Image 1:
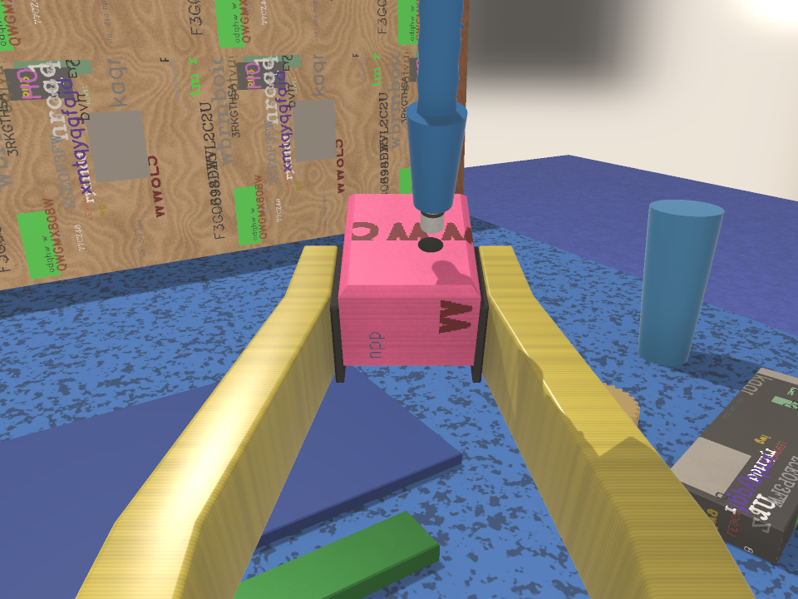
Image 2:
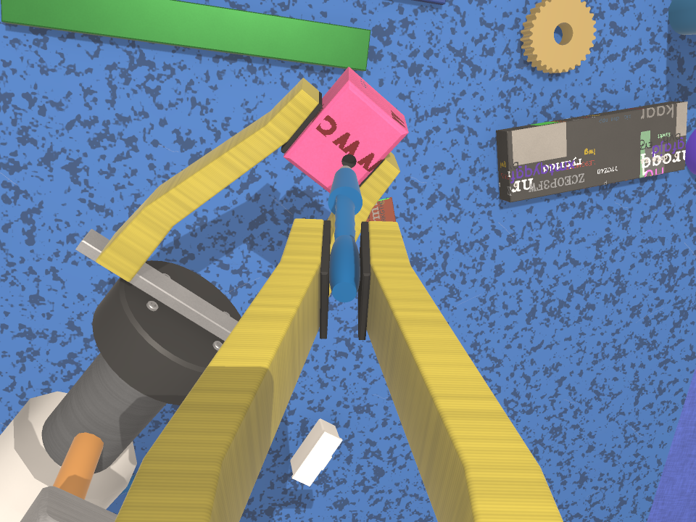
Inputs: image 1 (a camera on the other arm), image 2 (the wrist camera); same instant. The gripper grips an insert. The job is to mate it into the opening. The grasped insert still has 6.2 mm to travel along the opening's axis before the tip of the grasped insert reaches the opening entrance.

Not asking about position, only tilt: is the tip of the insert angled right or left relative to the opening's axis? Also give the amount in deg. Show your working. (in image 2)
Tip at (345, 171)
50 mm back along its center line: (344, 237)
If it were straight, that would be at (344, 237)
The difference has a component of 0.0 px right
At about 3.39 px/mm, that's 0.0 / 3.39 = 0.0 mm
Its rear end leans asin(0.0 / 50) = 0° that way
Answer: 0 degrees
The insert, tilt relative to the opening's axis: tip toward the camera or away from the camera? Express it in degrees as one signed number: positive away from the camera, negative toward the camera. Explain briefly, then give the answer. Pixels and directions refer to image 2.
Tip at (345, 171)
50 mm back along its center line: (344, 237)
If it were straight, that would be at (344, 237)
The difference has a component of 0.0 px away from the camera
At about 2.96 px/mm, that's 0.0 / 2.96 = 0.0 mm
Its rear end leans asin(0.0 / 50) = 0° that way
Answer: 0
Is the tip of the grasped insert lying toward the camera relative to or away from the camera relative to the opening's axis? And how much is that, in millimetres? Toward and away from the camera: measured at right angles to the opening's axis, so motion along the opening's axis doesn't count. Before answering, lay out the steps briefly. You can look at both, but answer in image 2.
Image 2: tip at (345, 171), opening at (349, 161)
Image 1: tip at (431, 227), opening at (430, 244)
Let g be the gap along the axis, d the offset away from image 2's camera, and s the offset to the right in image 2
s ≈ -1.3 mm
In image 2 it looks 3.7 mm out along the axis: 0.37 g + 0.93 d + 0.01 s = 3.7
In image 1 it looks 3.7 mm out along the axis: 0.8 g - 0.43 d + 0.42 s = 3.7
Solving: g = 6.1 mm, d = 1.5 mm
Answer: Away, 1.5 mm
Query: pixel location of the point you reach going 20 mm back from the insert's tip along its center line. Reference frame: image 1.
(435, 141)
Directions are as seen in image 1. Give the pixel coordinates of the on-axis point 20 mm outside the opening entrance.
(433, 165)
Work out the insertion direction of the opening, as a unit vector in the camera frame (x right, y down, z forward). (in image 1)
[0.00, 0.74, 0.67]
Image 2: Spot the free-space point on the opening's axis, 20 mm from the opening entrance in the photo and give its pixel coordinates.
(349, 182)
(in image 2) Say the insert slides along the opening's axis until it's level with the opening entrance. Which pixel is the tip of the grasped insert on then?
(345, 165)
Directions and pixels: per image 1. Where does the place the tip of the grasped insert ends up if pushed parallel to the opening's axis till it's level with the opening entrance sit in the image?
(431, 250)
